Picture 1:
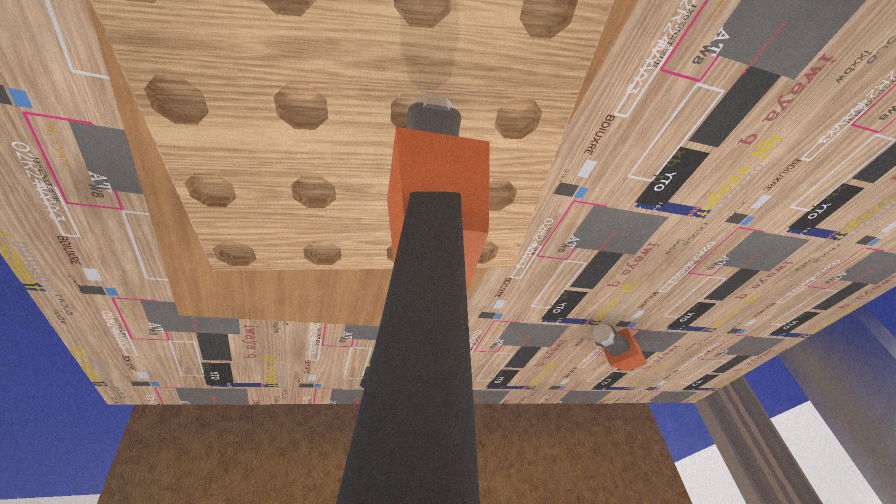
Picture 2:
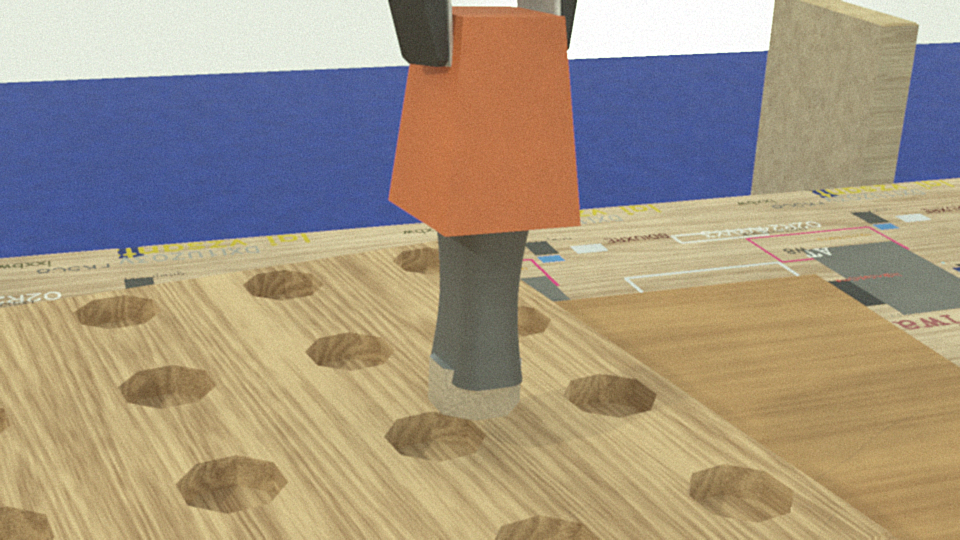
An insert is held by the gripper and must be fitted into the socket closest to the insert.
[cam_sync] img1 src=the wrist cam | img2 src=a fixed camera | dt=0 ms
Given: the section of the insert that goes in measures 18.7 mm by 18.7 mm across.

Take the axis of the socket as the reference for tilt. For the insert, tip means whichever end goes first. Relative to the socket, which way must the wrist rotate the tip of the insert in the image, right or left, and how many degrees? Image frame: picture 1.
Left, 4 degrees

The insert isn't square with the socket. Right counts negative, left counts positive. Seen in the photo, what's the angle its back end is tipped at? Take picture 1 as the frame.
4°

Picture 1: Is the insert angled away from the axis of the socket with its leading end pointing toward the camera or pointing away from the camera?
Away

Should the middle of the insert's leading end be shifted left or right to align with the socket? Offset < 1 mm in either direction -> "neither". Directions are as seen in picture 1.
Left

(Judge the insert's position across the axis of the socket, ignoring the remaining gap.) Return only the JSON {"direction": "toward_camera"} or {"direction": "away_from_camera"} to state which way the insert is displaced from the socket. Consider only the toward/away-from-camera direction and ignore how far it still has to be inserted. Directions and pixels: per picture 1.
{"direction": "toward_camera"}

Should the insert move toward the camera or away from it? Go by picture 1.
away
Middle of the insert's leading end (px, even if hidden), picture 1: x=432, y=114
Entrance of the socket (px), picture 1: x=414, y=113
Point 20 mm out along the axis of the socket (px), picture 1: x=418, y=138
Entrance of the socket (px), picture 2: x=435, y=435
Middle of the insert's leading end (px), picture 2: x=473, y=403
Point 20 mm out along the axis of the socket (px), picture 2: x=437, y=355
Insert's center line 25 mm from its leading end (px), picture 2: x=478, y=295
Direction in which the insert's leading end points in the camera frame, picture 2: [-0.04, 0.96, 0.29]
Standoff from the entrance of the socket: 10 mm
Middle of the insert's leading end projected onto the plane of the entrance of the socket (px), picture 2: x=472, y=443
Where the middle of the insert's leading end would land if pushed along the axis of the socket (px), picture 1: x=430, y=102

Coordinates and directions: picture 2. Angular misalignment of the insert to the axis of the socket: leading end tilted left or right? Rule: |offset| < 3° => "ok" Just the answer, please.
ok

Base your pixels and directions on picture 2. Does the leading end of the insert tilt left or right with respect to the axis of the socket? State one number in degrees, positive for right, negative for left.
0
